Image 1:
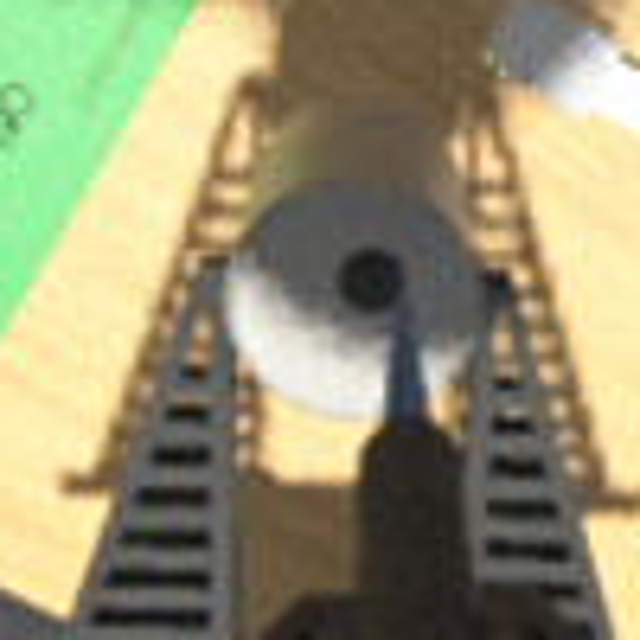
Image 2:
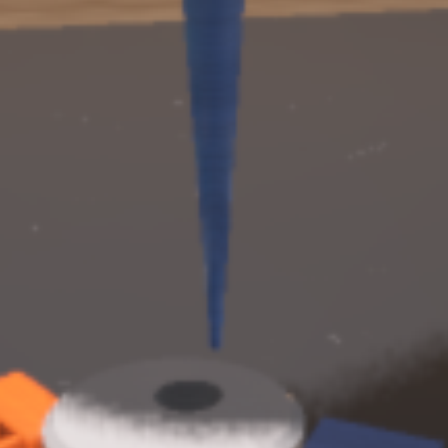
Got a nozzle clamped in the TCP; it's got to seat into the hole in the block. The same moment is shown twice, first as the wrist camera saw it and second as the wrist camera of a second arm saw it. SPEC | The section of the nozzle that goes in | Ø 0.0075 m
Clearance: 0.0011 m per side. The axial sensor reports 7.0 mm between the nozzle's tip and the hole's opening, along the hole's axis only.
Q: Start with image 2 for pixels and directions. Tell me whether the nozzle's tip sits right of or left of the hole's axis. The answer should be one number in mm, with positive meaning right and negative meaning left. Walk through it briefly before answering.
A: Tip at (216, 346), hole at (188, 395)
Gap along the axis ≈ 7.0 mm
Pushed straight in, it lands at (216, 393)
Its miss has a component of 28.3 px right
Scale that way ≈ 7.14 px/mm
Offset = 28.3 / 7.14 = 4.0 mm
Answer: 4.0
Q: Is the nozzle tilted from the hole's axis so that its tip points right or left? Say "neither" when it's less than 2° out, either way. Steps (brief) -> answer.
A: Tip at (216, 346)
30 mm back along its center line: (214, 114)
If it were straight, that would be at (212, 112)
The difference has a component of 1.9 px right
At about 8.37 px/mm, that's 1.9 / 8.37 = 0.2 mm
Its back end leans asin(0.2 / 30) = 0° that way
Answer: neither
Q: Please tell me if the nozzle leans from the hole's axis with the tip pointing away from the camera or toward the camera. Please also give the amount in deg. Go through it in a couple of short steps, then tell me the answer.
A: If it were straight, the nozzle would be seen about 66° from end-on
It's seen about 64° from end-on
Its back end leans 66 - 64 = 2° toward the camera, so its tip points away from the camera
Answer: 2° away
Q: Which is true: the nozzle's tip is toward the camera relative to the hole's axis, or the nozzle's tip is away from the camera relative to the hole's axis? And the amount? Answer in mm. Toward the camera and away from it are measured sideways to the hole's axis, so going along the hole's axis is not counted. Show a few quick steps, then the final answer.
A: Image 2: tip at (216, 346), hole at (188, 395)
Image 1: tip at (401, 297), hole at (371, 281)
Let g be the gap along the axis, d the offset away from image 2's camera, and s the offset to the right in image 2
s ≈ 4.0 mm
In image 2 it looks 6.4 mm out along the axis: 0.89 g + 0.45 d - 0.01 s = 6.4
In image 1 it looks 2.1 mm out along the axis: 0.33 g - 0.94 d + 0.06 s = 2.1
Solving: g = 7.0 mm, d = 0.5 mm
Answer: 0.5 mm away
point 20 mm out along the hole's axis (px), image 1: (371, 334)
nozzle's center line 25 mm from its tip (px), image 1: (405, 376)
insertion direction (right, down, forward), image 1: [-0.03, -0.53, 0.84]
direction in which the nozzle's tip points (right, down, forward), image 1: [-0.03, -0.57, 0.82]
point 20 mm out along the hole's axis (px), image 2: (183, 254)
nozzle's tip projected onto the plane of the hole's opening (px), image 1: (400, 280)
